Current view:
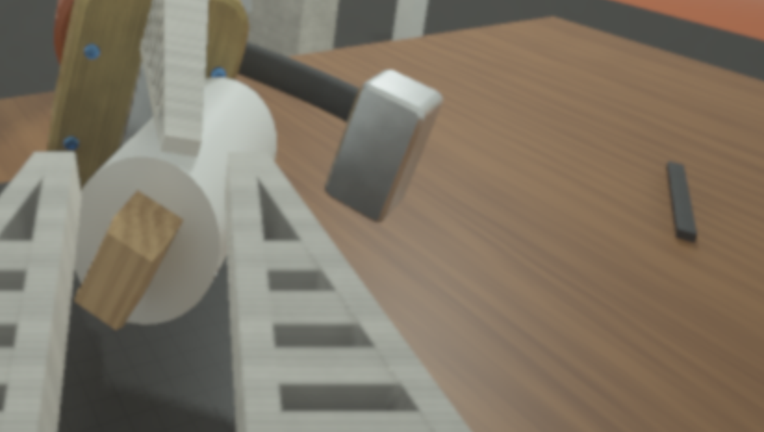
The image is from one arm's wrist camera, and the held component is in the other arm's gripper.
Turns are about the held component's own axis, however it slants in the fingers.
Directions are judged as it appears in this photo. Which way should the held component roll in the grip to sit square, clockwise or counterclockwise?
Counterclockwise

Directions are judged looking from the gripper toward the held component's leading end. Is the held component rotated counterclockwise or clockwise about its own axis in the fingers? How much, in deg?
Counterclockwise, 10°

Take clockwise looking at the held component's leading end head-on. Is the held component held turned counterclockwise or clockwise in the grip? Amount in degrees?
Clockwise, 10°
